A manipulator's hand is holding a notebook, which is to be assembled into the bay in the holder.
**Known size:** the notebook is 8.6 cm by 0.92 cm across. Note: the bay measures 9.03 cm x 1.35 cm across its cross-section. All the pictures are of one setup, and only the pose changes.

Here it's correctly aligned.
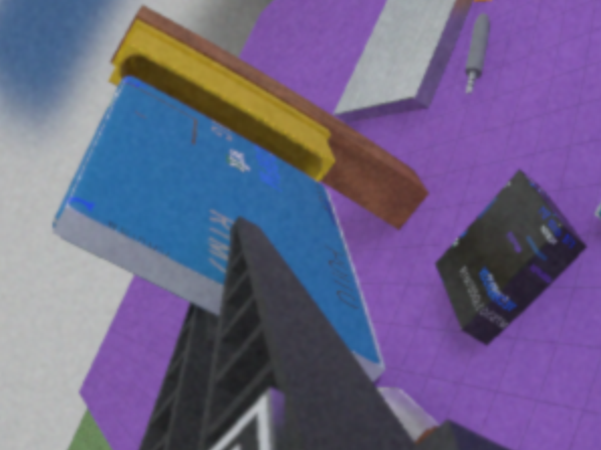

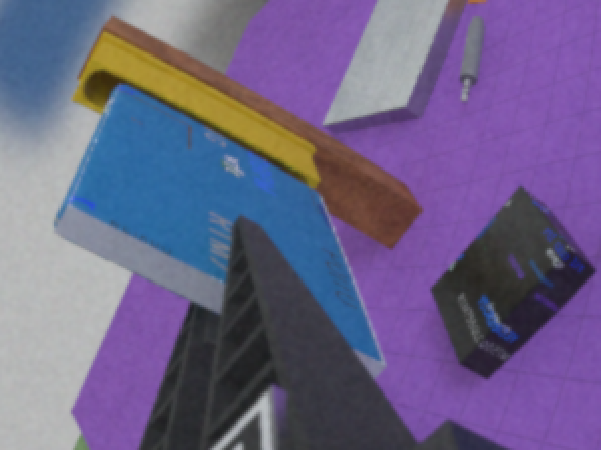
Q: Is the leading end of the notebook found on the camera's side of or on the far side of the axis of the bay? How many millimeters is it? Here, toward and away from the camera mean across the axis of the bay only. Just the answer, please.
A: far side, 3.0 mm
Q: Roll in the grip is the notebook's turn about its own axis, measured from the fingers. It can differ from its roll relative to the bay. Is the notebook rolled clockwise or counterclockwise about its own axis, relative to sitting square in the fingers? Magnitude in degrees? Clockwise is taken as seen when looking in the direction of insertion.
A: 0°
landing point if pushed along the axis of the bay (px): (218, 147)
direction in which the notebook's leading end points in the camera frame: [0.04, -0.52, 0.85]

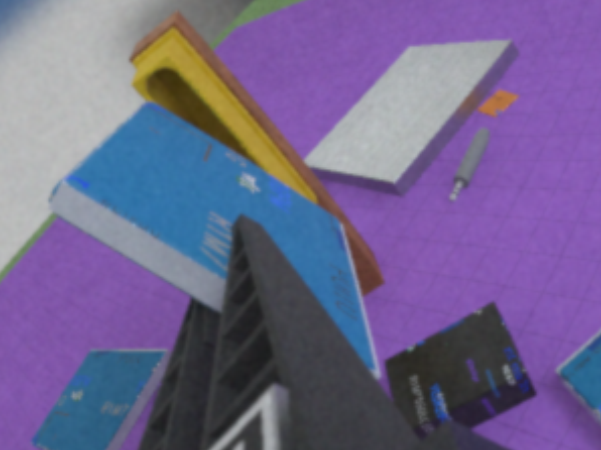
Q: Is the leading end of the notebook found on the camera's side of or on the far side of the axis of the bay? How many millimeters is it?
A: camera's side, 0.4 mm
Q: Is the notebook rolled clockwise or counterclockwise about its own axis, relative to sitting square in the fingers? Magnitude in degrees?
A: 0°
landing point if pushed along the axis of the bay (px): (240, 162)
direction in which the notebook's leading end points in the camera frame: [0.16, -0.43, 0.89]

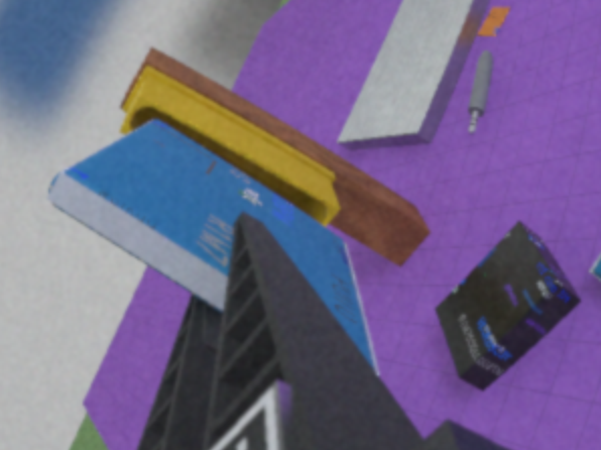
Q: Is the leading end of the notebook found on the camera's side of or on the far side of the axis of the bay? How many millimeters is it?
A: camera's side, 2.0 mm
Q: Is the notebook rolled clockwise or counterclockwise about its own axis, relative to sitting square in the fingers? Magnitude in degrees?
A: counterclockwise, 1°
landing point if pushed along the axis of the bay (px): (243, 165)
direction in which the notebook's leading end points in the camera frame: [0.19, -0.34, 0.92]

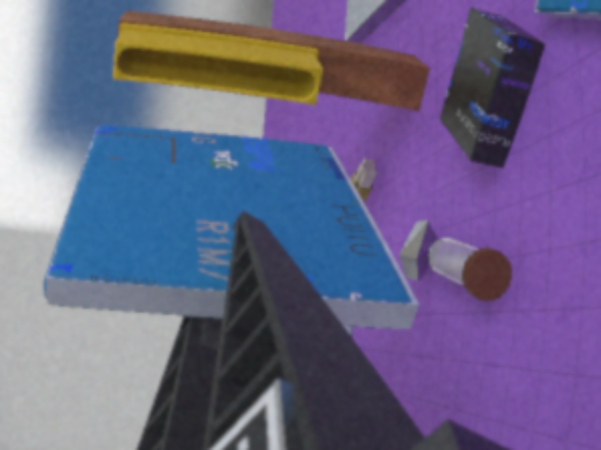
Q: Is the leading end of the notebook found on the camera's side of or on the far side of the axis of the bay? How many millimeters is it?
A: far side, 8.8 mm
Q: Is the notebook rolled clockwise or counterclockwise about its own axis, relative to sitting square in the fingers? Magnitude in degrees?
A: counterclockwise, 25°
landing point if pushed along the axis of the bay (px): (213, 91)
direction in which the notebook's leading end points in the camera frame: [0.02, -0.54, 0.84]

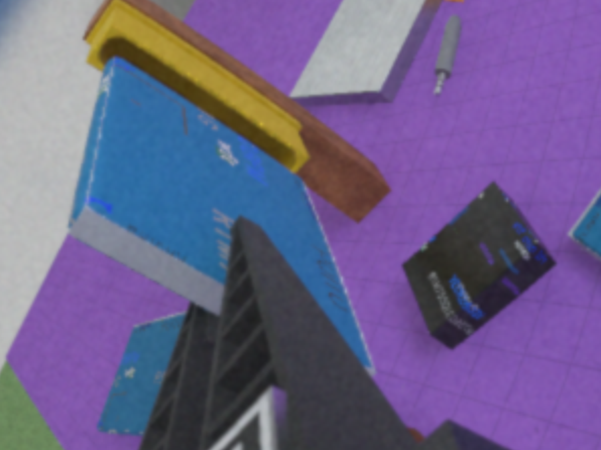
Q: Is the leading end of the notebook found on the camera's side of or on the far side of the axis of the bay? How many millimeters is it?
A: camera's side, 0.1 mm
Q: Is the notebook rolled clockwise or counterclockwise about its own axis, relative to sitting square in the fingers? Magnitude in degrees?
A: clockwise, 6°
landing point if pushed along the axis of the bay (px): (204, 110)
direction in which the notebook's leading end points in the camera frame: [-0.01, -0.60, 0.80]

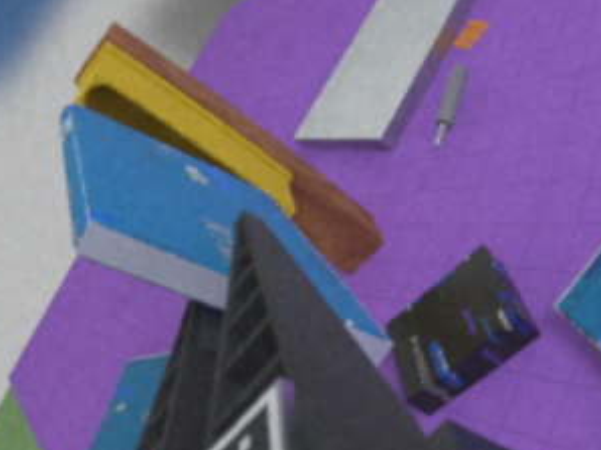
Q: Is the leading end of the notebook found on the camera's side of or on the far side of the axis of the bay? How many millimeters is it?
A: camera's side, 4.3 mm
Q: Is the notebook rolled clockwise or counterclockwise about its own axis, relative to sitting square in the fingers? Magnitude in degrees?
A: clockwise, 1°
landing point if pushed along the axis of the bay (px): (170, 150)
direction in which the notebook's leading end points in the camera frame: [-0.18, -0.48, 0.86]
